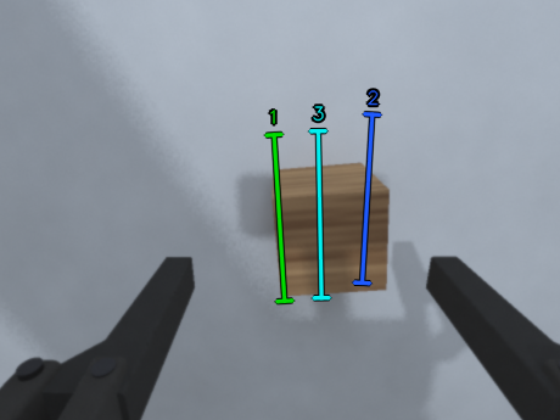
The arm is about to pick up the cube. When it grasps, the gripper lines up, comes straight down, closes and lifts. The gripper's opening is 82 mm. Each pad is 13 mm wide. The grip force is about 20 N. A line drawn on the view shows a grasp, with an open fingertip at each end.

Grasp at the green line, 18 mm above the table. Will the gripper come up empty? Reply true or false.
false
